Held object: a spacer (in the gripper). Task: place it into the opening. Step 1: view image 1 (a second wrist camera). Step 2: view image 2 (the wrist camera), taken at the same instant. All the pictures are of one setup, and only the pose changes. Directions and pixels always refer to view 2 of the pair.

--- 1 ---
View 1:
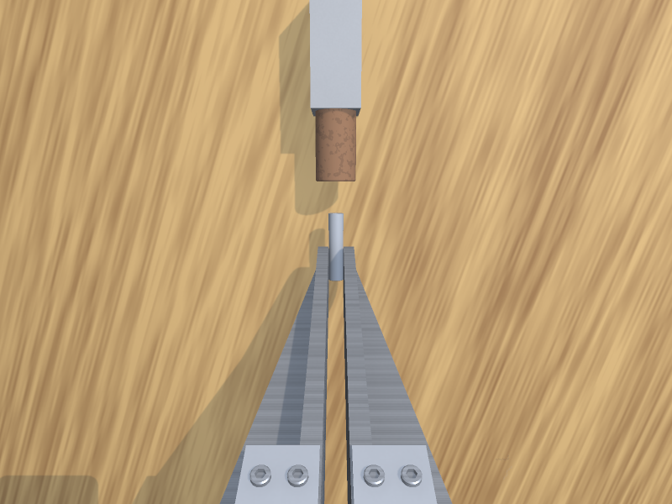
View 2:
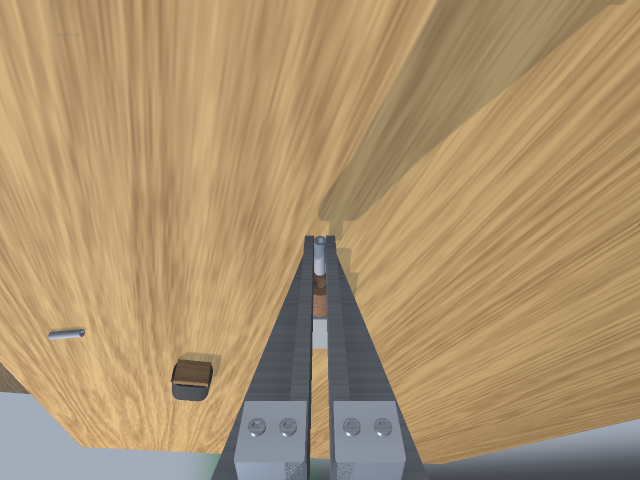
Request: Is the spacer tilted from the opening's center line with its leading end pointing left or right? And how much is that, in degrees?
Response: 0°
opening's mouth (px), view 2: (320, 283)
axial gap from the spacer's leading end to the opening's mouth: 13.8 mm

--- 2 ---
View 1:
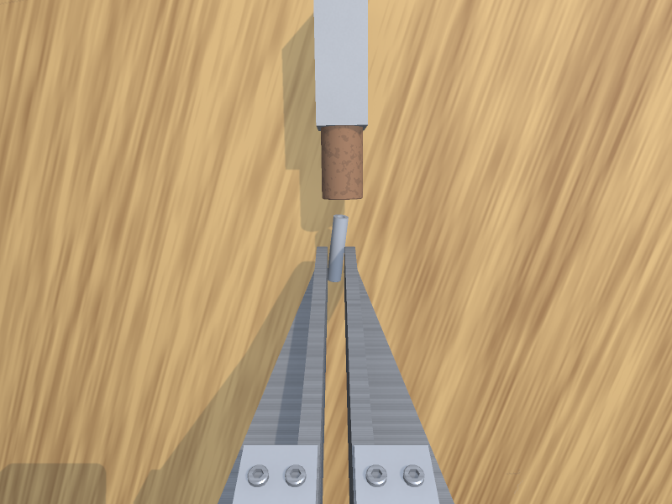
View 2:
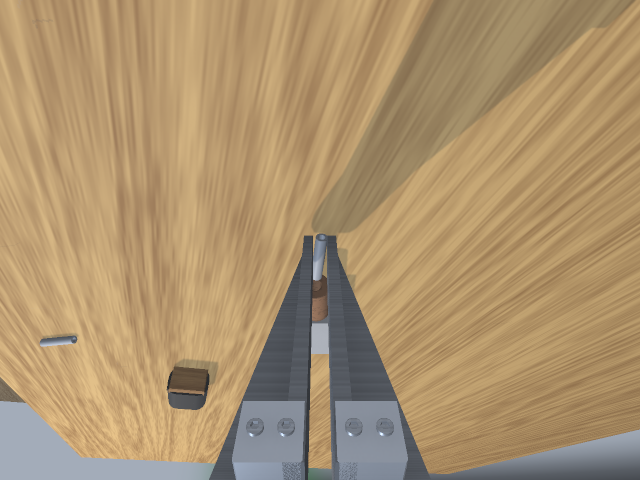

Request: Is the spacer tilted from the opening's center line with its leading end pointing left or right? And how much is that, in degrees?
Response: left, 7°
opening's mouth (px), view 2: (315, 285)
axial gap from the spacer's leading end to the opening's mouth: 7.7 mm

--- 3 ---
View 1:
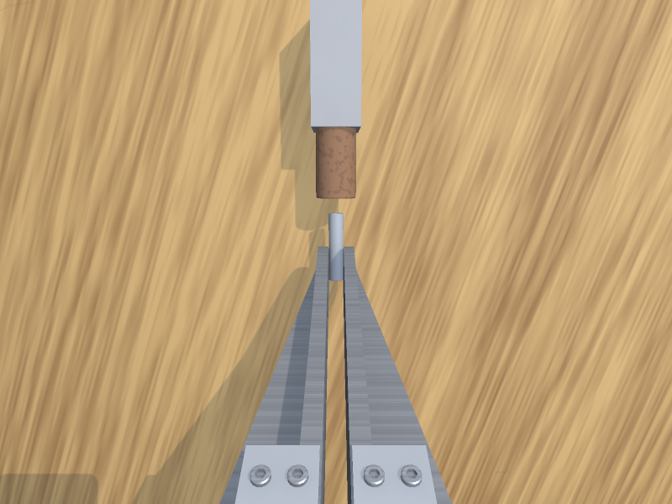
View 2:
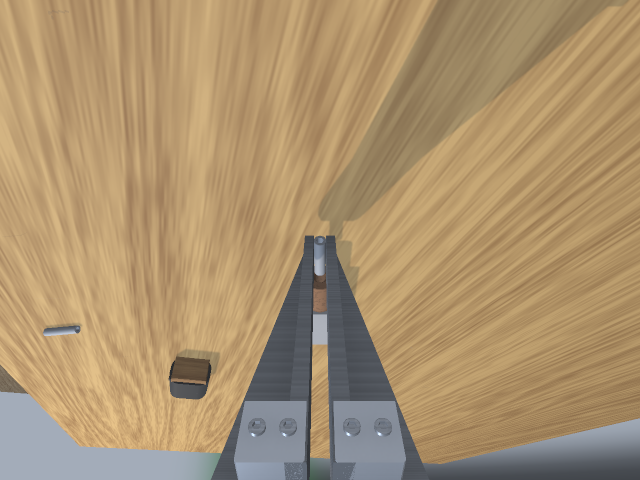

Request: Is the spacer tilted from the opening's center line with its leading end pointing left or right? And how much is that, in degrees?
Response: 0°
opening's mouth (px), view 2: (320, 276)
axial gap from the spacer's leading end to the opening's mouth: 6.6 mm

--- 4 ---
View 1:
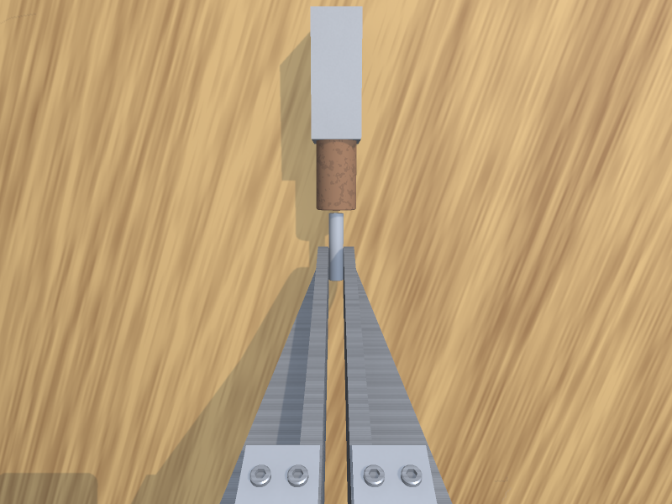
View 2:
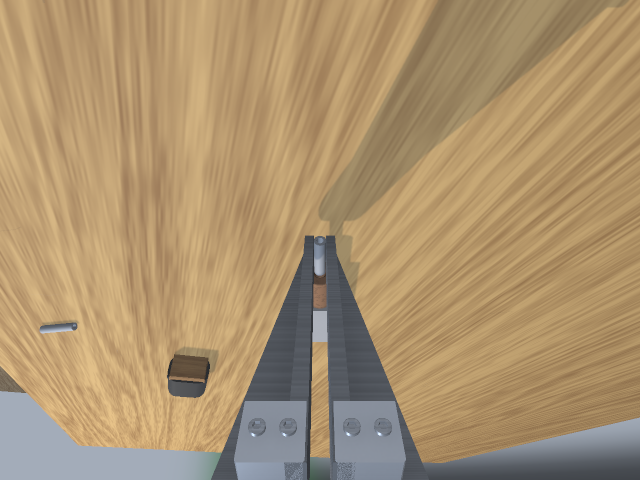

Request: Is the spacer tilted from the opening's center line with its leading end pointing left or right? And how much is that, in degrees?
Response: 0°
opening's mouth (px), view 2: (319, 272)
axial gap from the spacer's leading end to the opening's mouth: 1.7 mm

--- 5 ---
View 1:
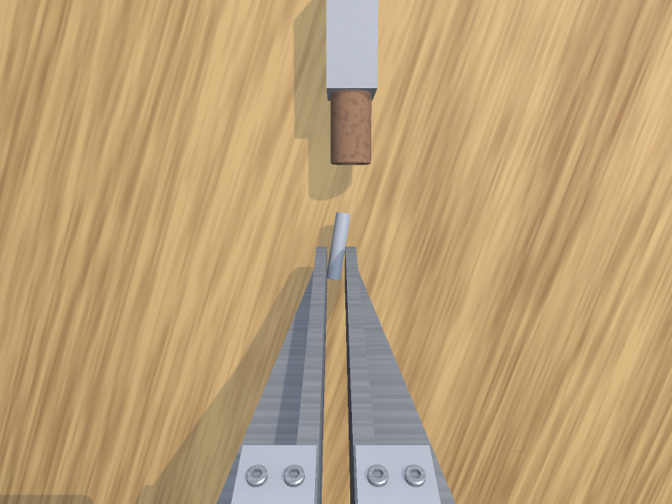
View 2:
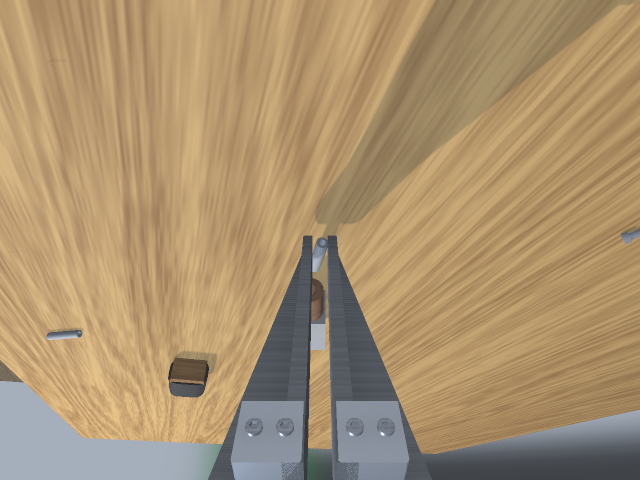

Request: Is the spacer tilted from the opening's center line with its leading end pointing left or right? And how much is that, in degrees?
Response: left, 9°
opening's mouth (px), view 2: (309, 289)
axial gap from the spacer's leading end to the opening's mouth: 21.0 mm

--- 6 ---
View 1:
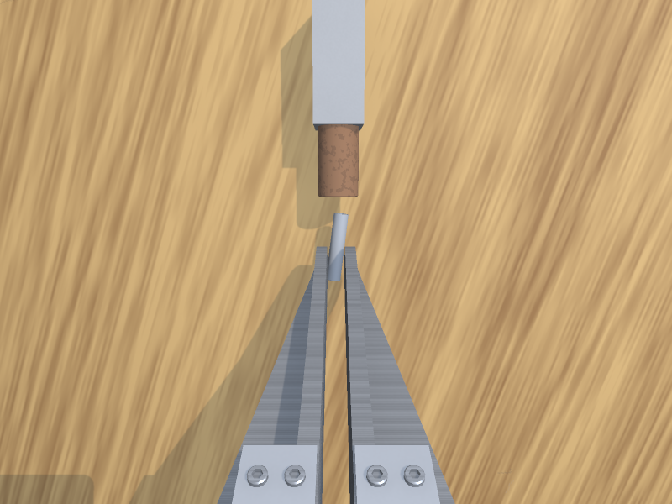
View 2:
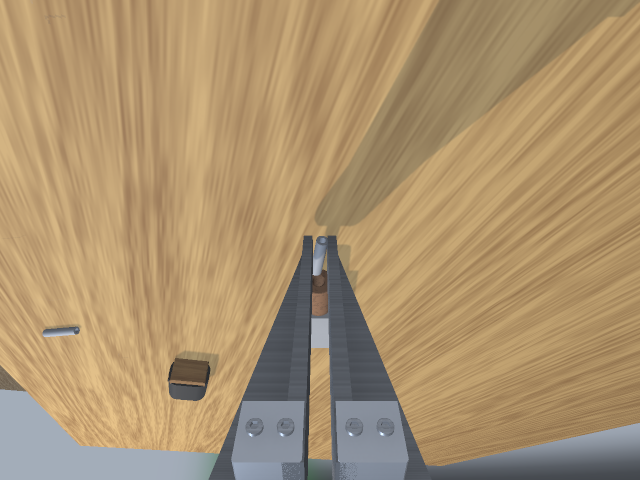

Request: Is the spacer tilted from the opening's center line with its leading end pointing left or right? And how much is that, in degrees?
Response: left, 7°
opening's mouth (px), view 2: (318, 280)
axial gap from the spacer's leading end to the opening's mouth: 7.5 mm
